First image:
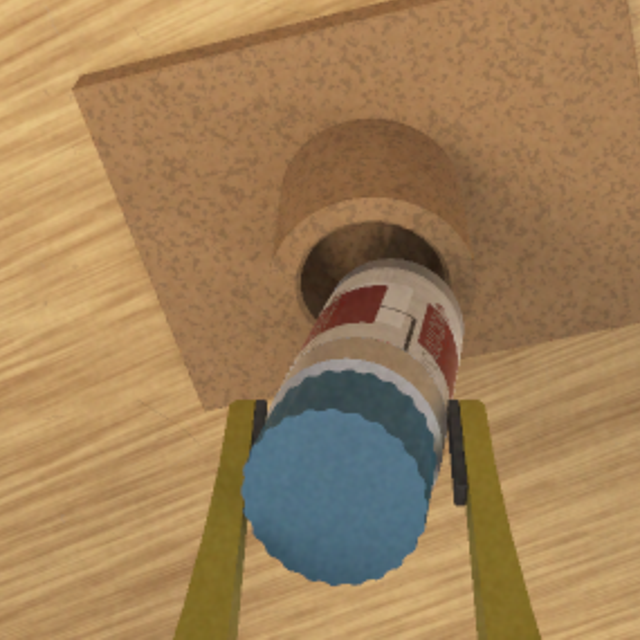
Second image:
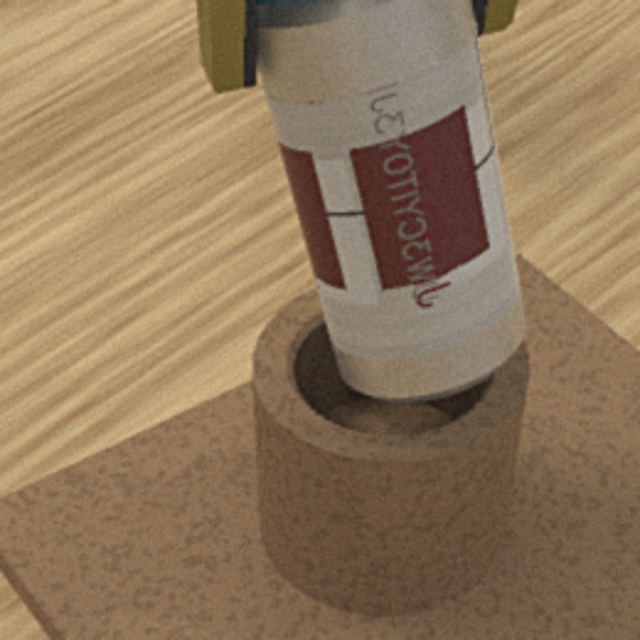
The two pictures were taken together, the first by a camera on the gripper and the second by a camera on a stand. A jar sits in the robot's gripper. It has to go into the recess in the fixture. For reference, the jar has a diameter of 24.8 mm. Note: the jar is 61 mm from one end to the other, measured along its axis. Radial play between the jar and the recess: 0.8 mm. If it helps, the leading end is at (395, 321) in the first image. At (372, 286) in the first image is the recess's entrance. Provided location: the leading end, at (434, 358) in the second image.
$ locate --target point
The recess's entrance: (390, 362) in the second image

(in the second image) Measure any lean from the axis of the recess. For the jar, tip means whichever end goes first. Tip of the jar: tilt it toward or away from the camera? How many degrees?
Away, 11°

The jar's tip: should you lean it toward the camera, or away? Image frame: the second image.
away

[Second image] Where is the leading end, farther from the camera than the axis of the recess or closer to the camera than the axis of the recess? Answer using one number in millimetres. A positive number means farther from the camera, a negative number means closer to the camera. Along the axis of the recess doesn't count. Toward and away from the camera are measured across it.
-3

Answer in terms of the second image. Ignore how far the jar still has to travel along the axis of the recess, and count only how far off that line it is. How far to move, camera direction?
3 mm away from the camera.

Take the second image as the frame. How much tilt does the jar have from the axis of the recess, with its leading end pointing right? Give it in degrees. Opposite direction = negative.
+15

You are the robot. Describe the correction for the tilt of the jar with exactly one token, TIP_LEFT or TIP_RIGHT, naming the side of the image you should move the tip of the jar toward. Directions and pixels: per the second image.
TIP_LEFT

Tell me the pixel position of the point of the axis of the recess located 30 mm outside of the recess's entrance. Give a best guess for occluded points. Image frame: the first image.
(375, 400)

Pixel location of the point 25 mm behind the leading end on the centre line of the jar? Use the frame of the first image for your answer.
(375, 378)

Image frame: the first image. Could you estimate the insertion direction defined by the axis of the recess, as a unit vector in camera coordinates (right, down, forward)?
[0.00, -0.42, 0.91]

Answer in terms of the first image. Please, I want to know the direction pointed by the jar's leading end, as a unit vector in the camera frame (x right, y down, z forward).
[0.16, -0.15, 0.98]

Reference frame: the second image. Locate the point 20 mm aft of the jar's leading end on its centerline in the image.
(402, 213)

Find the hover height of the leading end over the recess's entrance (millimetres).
3

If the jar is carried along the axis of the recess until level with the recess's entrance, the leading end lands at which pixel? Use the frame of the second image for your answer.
(432, 378)

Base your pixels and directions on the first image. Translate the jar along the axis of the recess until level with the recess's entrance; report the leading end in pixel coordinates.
(394, 309)

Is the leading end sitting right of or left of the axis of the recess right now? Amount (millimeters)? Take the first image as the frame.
4 mm right
